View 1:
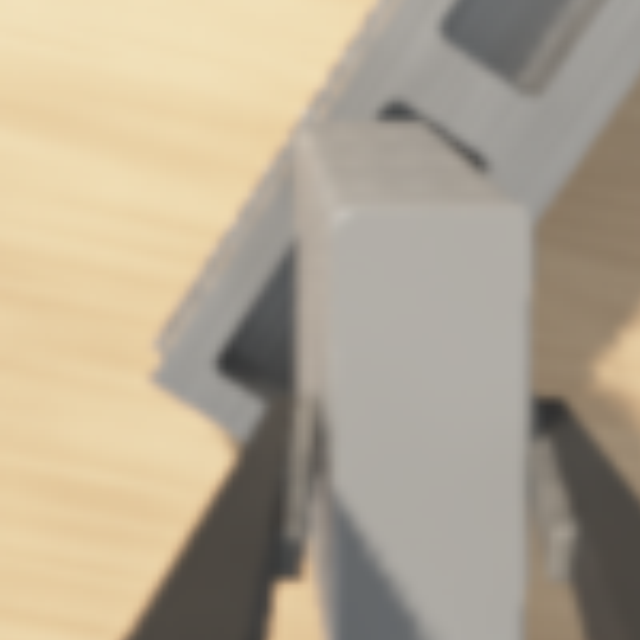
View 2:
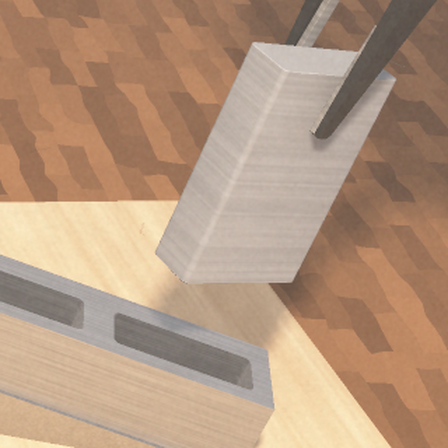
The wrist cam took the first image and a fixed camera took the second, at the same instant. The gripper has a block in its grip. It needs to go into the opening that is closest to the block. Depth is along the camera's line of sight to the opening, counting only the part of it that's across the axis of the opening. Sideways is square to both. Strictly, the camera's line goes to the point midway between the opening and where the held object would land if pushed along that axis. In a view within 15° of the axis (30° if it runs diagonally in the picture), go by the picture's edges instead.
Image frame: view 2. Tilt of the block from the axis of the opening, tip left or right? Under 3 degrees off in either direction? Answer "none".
none

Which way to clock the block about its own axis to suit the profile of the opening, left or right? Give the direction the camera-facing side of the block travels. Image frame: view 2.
Left

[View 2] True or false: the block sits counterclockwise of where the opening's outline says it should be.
True.

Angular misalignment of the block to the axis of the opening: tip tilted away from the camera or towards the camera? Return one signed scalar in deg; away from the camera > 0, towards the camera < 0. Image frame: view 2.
-3

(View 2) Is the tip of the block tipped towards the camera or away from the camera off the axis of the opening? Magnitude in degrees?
Towards, 3 degrees

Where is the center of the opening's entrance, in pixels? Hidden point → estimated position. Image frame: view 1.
[350, 267]

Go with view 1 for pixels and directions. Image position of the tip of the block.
[364, 308]

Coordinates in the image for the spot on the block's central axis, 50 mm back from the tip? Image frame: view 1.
[406, 414]

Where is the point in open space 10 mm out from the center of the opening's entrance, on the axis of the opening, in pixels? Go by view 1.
[351, 279]

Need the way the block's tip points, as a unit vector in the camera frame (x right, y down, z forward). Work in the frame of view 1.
[-0.09, -0.24, 0.97]

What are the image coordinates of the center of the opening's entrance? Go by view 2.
[183, 350]

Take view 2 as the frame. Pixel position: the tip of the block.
[224, 267]

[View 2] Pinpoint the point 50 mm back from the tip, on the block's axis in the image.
[294, 123]

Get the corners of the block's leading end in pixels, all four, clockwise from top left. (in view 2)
[152, 251], [262, 252], [294, 283], [183, 284]

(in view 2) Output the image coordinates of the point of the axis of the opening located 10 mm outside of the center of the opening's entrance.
[196, 325]

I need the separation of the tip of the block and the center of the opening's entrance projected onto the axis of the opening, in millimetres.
31.4 mm

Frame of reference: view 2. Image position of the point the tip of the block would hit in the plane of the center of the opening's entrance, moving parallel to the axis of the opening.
[180, 348]

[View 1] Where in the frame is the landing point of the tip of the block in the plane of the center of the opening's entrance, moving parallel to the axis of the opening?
[359, 266]
